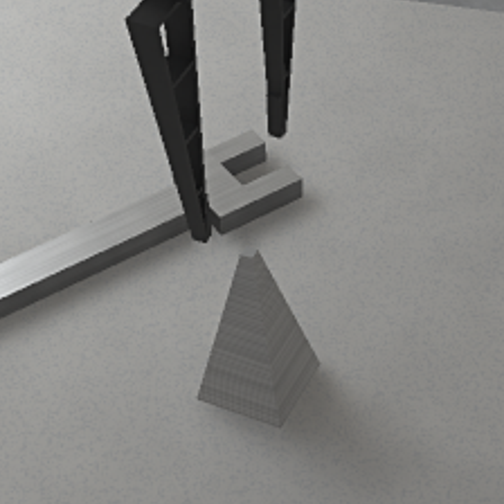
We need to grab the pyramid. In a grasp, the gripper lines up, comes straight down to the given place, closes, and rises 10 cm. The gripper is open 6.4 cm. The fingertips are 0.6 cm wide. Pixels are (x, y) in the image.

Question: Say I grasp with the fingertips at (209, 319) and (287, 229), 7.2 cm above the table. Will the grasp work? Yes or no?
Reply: Yes
